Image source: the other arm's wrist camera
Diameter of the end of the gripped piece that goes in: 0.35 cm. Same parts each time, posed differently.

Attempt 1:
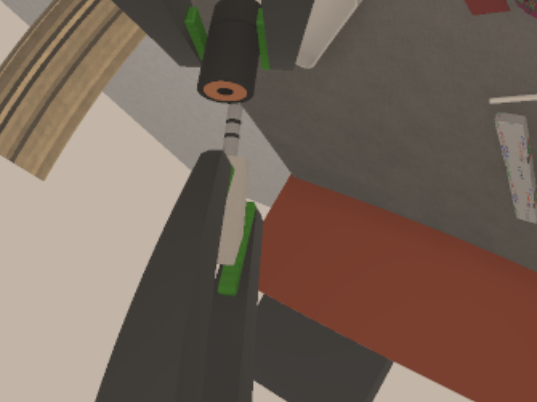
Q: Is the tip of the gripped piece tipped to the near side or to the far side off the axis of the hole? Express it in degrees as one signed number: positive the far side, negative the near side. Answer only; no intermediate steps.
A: -1.7
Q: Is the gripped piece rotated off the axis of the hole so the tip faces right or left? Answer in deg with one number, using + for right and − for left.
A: -0.9
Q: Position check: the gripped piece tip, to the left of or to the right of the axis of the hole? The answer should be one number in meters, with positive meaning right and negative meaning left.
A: 0.0029
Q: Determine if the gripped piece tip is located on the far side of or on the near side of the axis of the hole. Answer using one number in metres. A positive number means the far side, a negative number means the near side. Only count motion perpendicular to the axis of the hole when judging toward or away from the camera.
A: 0.0063
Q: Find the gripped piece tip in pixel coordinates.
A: (235, 105)
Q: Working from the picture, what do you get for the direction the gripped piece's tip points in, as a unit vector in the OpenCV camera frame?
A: [0.07, -1.00, -0.01]

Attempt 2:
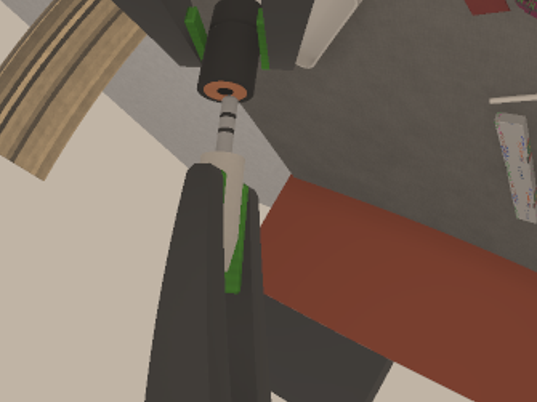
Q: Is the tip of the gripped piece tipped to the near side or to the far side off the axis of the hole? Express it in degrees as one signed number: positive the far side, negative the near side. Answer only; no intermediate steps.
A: -1.5
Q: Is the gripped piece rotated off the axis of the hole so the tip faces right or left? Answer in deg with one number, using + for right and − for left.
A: -0.7
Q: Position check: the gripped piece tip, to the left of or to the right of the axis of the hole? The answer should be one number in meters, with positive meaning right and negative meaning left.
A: 0.0014
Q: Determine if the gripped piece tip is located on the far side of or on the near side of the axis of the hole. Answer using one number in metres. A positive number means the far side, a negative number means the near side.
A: -0.0008
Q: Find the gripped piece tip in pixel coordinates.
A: (230, 97)
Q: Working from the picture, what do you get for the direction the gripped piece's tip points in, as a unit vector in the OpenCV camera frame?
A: [0.07, -1.00, 0.00]

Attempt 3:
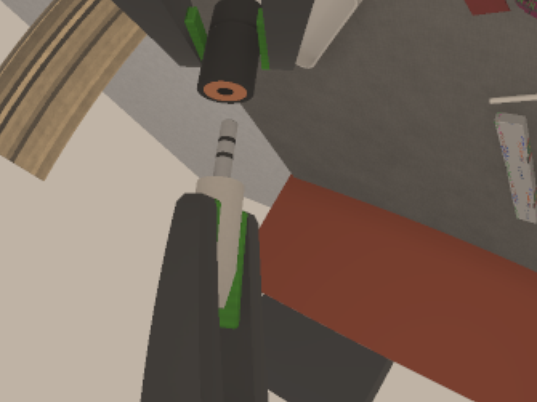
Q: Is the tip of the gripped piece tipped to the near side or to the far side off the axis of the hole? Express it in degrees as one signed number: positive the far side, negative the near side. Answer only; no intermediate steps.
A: 5.8
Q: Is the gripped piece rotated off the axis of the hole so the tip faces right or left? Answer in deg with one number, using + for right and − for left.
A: 0.9
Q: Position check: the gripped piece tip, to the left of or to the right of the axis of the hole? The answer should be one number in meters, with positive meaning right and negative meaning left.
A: 0.0020
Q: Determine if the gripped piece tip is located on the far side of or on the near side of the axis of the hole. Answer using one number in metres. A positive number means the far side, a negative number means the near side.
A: -0.0038
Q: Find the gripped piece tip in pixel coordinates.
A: (229, 121)
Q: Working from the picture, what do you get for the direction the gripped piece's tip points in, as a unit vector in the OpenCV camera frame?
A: [0.06, -0.99, 0.13]

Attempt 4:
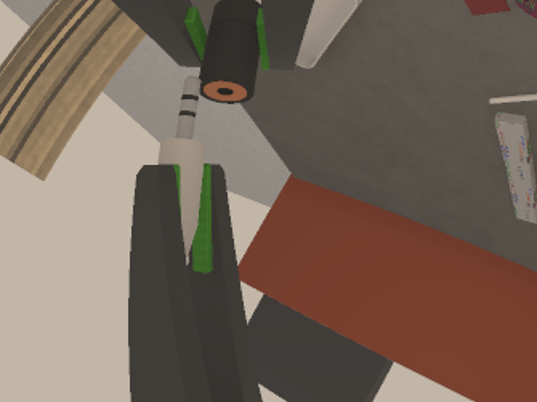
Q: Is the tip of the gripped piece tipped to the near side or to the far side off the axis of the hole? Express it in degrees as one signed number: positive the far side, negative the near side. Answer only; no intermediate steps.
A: -9.7
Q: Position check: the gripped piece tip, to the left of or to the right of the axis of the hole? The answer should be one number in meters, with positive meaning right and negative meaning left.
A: -0.0073
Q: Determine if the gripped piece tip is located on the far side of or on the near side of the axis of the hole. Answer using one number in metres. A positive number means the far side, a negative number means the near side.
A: -0.0051
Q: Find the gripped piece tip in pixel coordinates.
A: (193, 78)
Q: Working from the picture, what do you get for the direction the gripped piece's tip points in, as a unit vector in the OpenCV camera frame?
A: [0.11, -0.98, -0.14]

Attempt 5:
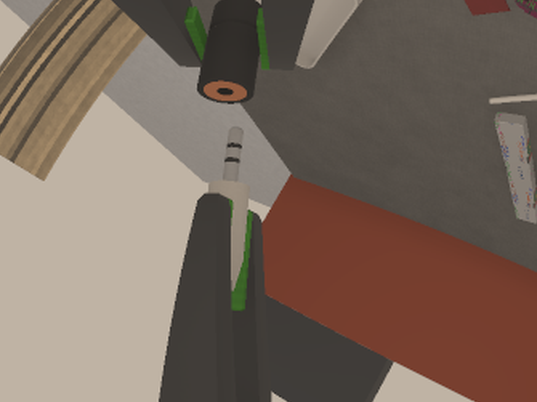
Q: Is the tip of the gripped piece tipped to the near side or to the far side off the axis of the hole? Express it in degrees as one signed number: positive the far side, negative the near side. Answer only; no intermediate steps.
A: 0.0
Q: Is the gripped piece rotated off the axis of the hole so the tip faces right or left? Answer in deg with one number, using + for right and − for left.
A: 0.0
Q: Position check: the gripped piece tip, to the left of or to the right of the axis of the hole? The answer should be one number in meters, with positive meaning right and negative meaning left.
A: 0.0038
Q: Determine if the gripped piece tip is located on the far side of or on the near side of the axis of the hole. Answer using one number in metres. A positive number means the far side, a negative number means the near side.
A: 0.0074
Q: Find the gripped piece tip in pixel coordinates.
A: (236, 128)
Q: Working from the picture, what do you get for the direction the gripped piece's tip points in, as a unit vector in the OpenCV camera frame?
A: [0.07, -1.00, 0.02]
